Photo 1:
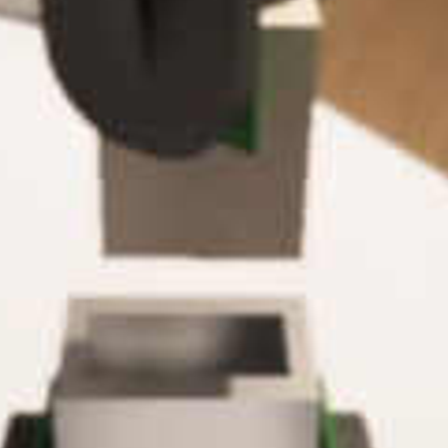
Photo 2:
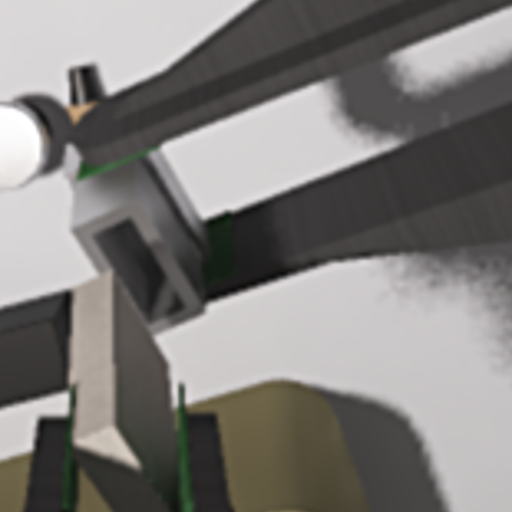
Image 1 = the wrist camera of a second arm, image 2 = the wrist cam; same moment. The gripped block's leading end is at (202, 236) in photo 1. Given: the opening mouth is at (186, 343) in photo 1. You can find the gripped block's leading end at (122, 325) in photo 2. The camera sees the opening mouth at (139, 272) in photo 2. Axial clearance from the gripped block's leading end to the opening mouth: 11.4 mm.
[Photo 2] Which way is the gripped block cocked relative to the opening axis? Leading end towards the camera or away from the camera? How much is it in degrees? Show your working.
If it were straight, the gripped block would be seen about 43° from end-on
It's seen about 42° from end-on
Its rear end leans 43 - 42 = 1° towards the camera, so its leading end points away from the camera
Answer: away, 1°
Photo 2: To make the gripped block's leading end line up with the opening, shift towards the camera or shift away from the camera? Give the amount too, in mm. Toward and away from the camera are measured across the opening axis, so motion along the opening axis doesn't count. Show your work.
Photo 2: leading end at (122, 325), opening at (139, 272)
Photo 1: leading end at (202, 236), opening at (186, 343)
Let g be the gap along the axis, d the offset away from photo 2's camera, and s the offset to the right in photo 2
s ≈ -2.7 mm
In photo 2 it looks 7.0 mm out along the axis: 0.64 g + 0.77 d + 0.01 s = 7.0
In photo 1 it looks 1.5 mm across the axis (right is positive): -0.89 d - 0.45 s = 1.5
Solving: g = 11.4 mm, d = -0.3 mm
Answer: away, 0.3 mm
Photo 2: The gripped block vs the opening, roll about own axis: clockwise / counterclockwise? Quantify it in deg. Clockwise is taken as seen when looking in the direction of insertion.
clockwise, 1°
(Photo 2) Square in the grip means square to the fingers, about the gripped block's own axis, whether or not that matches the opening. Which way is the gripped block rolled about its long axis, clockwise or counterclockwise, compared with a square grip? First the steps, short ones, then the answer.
Across its leading end, its midline runs from (104, 333) to (141, 316)
Square in the fingers, that would run from (102, 326) to (143, 324)
So it's rolled about 27° counterclockwise
Answer: counterclockwise
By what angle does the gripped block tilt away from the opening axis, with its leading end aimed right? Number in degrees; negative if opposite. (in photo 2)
-1
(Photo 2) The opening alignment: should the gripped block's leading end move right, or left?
right
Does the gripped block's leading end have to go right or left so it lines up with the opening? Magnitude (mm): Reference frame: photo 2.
right, 2.7 mm
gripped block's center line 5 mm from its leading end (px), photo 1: (202, 195)
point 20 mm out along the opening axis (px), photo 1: (186, 181)
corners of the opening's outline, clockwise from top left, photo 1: (89, 314), (284, 314), (291, 376), (81, 376)
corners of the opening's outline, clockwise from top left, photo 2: (90, 235), (131, 216), (187, 308), (148, 325)
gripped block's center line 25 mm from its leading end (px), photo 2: (127, 483)
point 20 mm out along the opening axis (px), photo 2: (142, 373)
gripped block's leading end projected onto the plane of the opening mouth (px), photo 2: (123, 271)
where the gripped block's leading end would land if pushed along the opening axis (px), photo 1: (201, 324)
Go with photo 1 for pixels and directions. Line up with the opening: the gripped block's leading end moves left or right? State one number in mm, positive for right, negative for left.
-1.4
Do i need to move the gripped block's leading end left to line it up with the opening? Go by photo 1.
yes
